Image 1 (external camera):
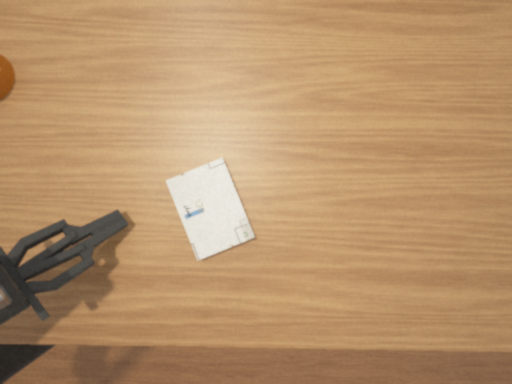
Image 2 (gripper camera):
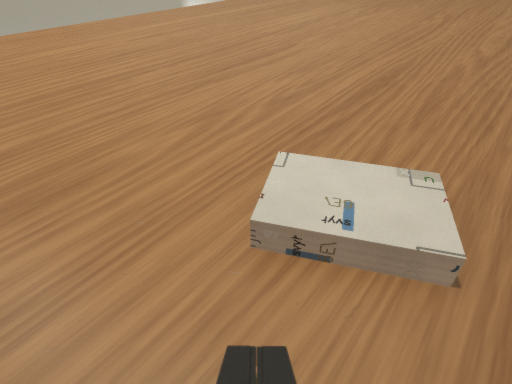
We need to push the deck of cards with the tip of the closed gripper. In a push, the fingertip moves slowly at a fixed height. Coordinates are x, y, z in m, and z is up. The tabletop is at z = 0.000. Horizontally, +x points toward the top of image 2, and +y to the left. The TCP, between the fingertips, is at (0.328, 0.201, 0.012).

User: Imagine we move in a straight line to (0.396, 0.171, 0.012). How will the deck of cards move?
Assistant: It slides, and turns clockwise by about 5° (seen from above).

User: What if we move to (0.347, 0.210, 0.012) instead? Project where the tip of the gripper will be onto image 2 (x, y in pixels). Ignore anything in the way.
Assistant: (231, 311)

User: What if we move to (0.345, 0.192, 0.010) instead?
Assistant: (280, 318)
